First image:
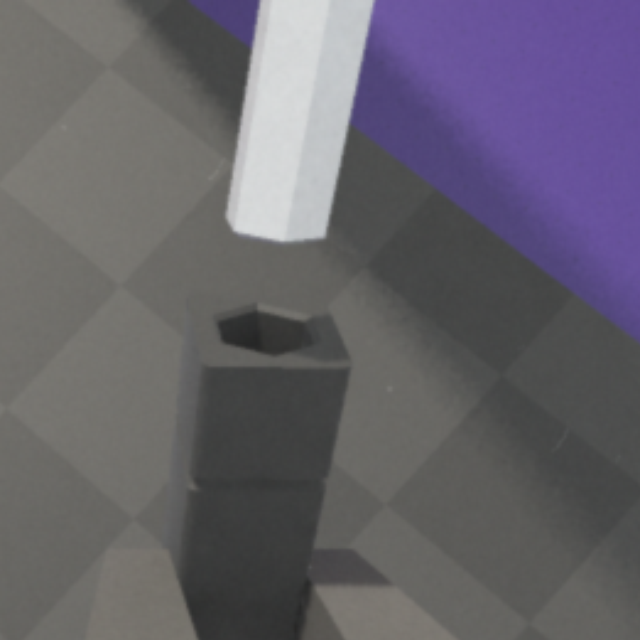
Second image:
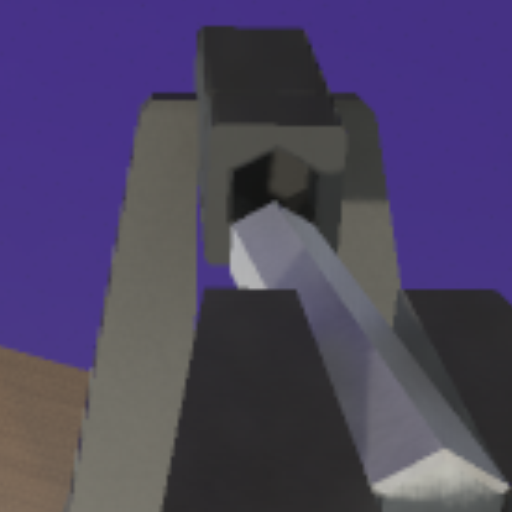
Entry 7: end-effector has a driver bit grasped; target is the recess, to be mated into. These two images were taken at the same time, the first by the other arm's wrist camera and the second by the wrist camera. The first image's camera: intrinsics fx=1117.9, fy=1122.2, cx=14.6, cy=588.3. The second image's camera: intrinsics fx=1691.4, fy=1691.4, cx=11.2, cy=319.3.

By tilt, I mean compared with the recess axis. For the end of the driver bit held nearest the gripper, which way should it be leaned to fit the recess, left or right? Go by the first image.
left

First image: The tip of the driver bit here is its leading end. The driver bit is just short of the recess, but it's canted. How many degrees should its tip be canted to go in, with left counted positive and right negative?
-2°

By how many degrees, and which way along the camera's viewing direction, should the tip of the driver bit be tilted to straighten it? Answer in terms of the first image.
7° away from the camera

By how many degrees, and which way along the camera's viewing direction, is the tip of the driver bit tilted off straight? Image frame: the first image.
7° toward the camera

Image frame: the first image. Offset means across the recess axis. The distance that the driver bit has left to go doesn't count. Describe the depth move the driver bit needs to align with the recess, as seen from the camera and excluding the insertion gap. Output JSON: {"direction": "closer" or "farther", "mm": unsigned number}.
{"direction": "farther", "mm": 2}

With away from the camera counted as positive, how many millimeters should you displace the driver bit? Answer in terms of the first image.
2 mm

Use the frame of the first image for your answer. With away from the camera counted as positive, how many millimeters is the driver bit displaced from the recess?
-2 mm
